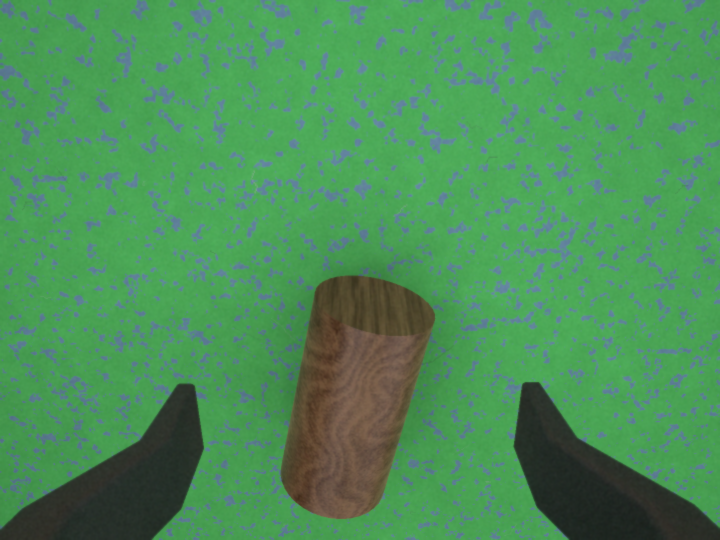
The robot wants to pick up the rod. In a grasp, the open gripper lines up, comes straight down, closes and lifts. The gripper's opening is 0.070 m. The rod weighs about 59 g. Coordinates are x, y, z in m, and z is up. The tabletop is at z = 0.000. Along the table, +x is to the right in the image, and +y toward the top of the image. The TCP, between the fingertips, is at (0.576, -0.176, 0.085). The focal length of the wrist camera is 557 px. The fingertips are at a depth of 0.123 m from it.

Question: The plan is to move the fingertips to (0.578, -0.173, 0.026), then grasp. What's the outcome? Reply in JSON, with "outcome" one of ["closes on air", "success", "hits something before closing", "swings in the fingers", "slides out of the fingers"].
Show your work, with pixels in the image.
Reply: Open fingertips: (256, 289) and (477, 288)
Their height above the table: 0.026 m
Way in: clear.
The fingers overlap it by 0.015 m from their tips.
They meet a corner or a slope.
That's too steep for friction to hold.
Answer: {"outcome": "slides out of the fingers"}
